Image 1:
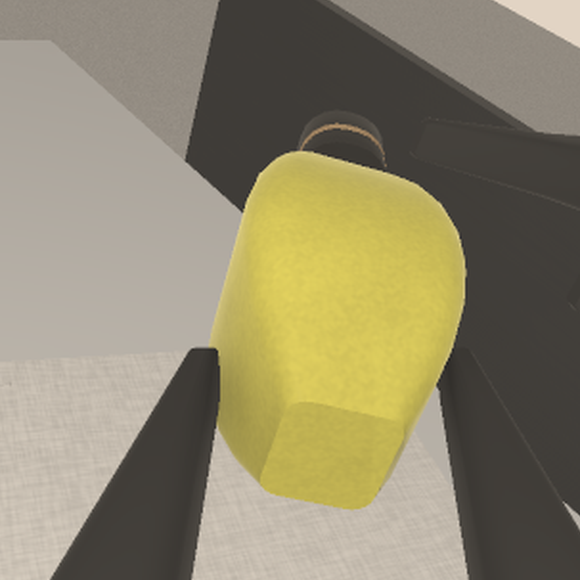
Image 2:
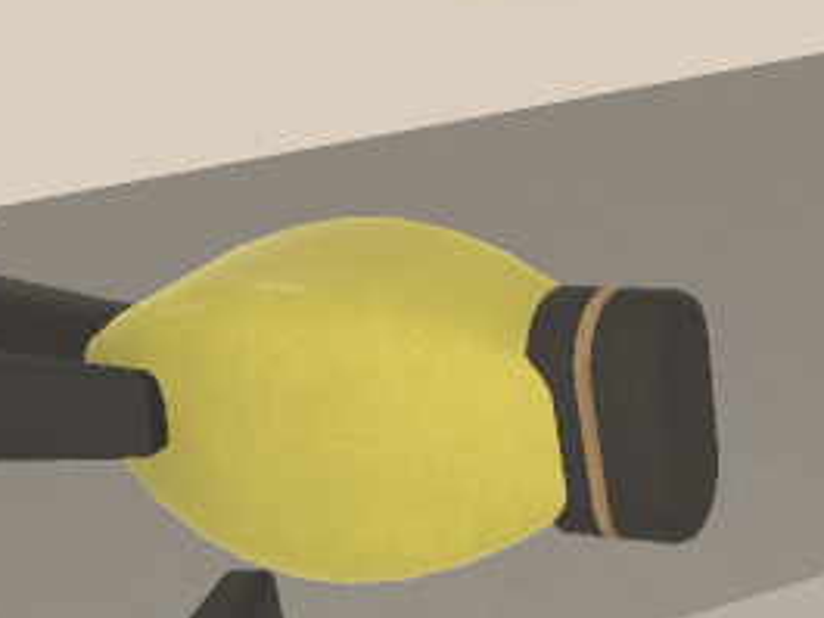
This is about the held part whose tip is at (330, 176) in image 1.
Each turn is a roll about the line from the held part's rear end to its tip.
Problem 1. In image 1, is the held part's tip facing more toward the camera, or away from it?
away

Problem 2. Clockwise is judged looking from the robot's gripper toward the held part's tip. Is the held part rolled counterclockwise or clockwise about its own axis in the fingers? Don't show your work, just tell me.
clockwise
